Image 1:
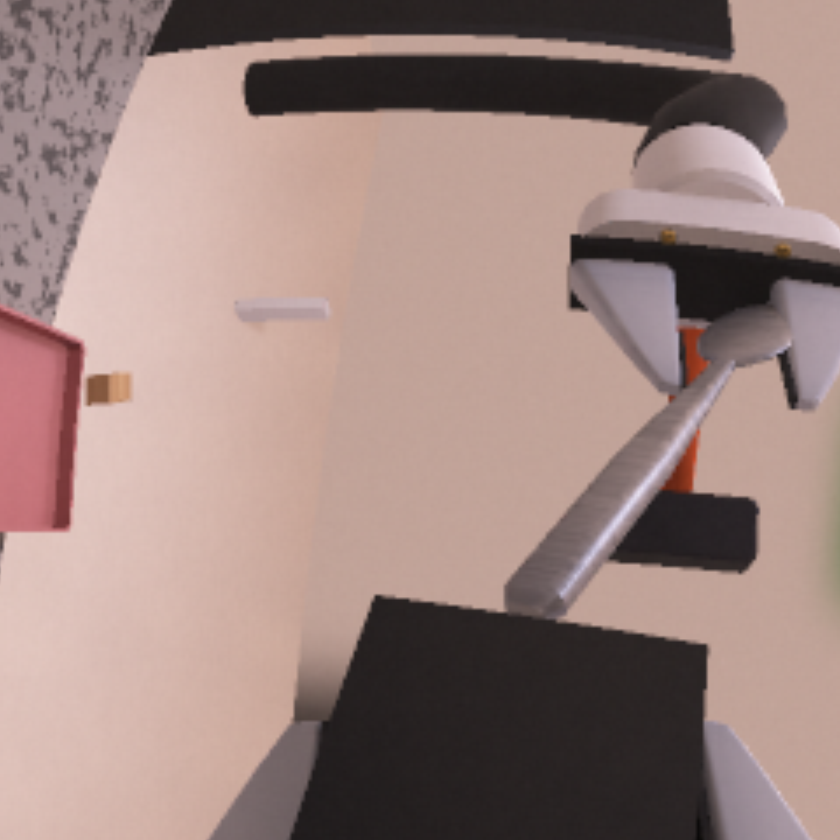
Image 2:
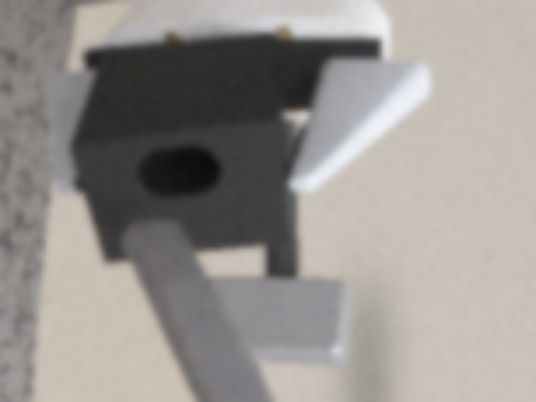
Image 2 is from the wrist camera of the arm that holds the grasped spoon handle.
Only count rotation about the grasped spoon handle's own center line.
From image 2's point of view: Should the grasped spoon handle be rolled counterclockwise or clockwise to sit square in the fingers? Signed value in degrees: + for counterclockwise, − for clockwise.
16
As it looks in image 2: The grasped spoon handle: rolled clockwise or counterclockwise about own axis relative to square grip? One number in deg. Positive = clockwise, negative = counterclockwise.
16
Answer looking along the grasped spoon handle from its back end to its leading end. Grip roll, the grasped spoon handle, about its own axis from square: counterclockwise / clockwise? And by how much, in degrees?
16° clockwise
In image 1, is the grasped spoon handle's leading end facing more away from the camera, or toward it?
Toward
